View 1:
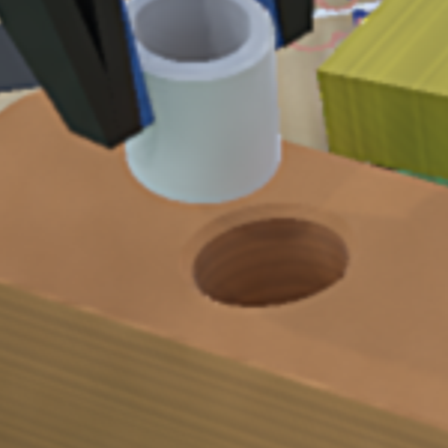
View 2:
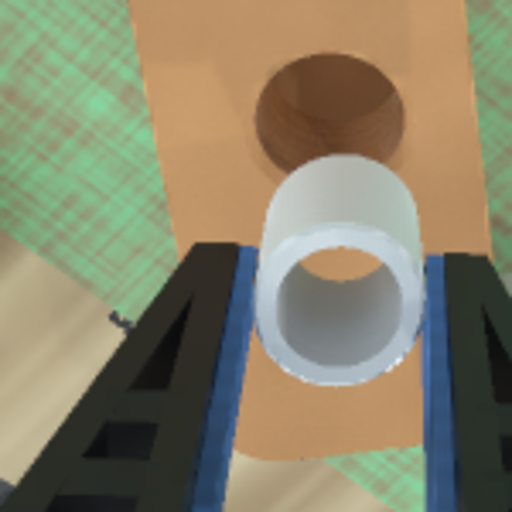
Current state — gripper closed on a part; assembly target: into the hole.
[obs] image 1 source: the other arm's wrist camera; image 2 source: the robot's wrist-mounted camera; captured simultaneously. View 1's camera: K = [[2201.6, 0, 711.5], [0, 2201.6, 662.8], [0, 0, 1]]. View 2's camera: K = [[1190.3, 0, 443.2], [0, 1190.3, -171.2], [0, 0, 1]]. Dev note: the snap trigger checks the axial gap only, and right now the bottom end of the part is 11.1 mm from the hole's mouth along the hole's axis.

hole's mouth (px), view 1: (269, 253)
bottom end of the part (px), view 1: (204, 152)
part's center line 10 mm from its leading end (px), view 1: (196, 68)
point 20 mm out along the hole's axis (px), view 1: (234, 75)
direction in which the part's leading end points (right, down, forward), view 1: [-0.11, 0.60, 0.79]
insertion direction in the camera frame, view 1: [0.02, 0.70, 0.72]
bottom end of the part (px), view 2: (342, 228)
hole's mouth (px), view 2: (329, 126)
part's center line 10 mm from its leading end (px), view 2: (340, 279)
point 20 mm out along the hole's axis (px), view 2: (317, 247)
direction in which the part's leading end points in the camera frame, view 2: [-0.07, -0.12, 0.99]
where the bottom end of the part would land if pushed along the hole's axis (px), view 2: (346, 163)
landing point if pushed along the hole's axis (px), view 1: (224, 248)
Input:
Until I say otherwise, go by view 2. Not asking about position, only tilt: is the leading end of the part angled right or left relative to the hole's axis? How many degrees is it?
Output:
left, 1°
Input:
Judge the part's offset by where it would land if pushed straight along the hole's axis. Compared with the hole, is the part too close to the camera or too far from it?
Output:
Too far
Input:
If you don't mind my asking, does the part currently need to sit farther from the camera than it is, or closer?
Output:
closer
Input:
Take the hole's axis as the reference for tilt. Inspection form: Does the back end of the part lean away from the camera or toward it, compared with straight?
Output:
The back end leans 10° toward the camera.
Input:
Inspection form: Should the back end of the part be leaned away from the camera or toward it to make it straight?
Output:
The back end should be leaned 10° away from the camera.
